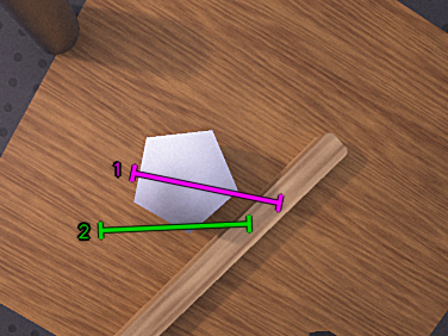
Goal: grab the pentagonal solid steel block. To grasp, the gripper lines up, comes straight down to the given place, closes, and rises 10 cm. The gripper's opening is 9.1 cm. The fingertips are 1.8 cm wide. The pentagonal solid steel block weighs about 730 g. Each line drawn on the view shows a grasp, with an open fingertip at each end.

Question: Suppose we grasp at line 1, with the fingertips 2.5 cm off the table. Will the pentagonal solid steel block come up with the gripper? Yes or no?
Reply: Yes
